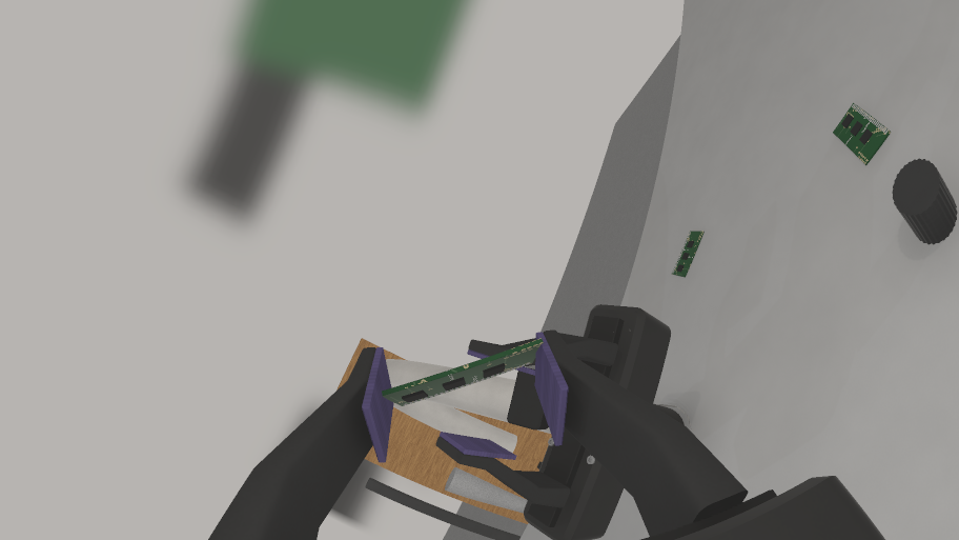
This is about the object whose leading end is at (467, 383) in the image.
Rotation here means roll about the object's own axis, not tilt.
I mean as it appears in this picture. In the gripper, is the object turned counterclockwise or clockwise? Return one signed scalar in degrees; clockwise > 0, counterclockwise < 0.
-12.8
